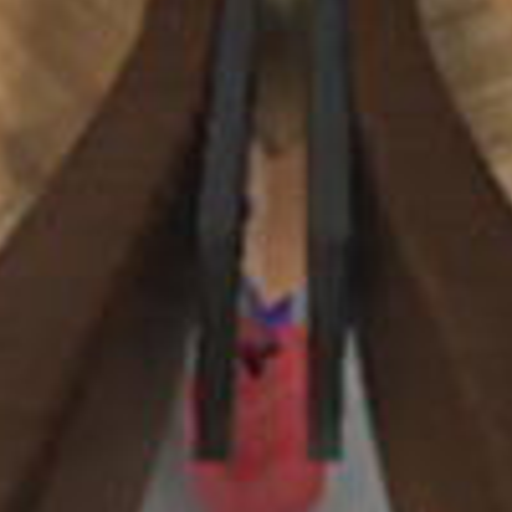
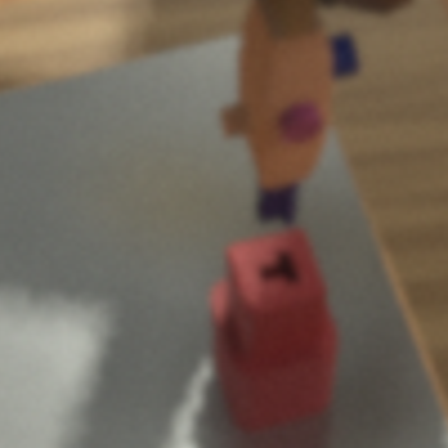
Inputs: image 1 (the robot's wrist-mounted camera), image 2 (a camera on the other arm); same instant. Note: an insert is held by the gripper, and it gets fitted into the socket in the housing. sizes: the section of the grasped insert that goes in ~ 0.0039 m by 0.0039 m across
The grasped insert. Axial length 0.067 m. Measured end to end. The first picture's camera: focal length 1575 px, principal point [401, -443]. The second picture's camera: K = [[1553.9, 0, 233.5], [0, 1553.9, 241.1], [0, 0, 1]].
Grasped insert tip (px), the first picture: [272, 322]
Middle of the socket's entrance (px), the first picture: [261, 351]
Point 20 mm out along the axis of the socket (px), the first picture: [267, 257]
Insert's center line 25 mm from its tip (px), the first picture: [277, 195]
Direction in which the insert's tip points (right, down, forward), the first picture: [-0.07, 0.78, 0.62]
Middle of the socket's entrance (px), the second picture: [276, 270]
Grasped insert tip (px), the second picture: [273, 215]
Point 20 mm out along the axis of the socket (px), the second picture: [281, 182]
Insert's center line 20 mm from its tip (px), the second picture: [281, 116]
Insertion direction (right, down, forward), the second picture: [0.00, 0.48, 0.88]
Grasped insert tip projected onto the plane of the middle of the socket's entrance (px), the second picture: [272, 256]
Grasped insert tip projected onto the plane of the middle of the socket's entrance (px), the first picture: [269, 366]
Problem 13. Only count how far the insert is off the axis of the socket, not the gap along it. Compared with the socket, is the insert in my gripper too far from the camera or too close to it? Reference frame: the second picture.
It's too far from the camera.
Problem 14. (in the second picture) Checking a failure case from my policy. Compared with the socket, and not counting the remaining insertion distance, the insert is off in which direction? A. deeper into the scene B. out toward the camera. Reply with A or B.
A
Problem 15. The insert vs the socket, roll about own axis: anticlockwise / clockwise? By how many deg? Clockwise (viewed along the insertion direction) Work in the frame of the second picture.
Hard to tell from this view: probably between 5° clockwise and 28° anticlockwise. A closer look or another angle would help.
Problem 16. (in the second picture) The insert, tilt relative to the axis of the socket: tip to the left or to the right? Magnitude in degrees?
1° left
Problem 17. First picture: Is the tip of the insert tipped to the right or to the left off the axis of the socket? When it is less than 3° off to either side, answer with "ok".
ok
